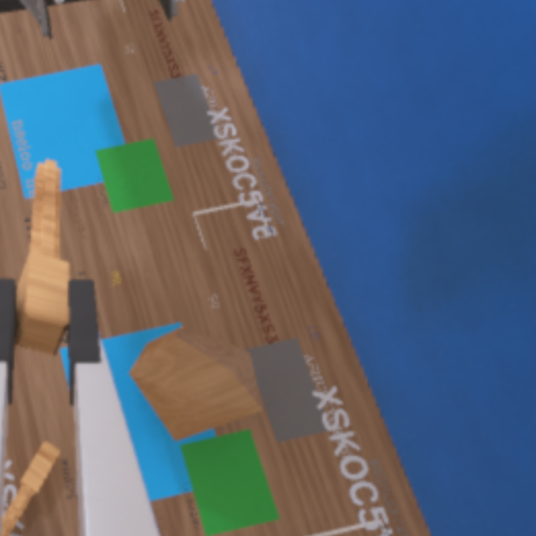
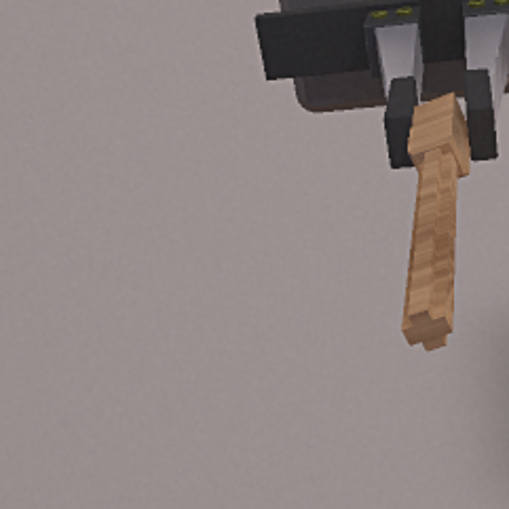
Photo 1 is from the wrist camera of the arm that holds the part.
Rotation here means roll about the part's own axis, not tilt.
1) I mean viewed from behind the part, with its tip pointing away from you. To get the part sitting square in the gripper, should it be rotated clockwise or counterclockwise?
Counterclockwise
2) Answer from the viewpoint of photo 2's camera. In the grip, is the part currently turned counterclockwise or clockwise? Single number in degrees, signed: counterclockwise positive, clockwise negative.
17
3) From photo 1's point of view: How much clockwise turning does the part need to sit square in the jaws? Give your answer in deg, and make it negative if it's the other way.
-17
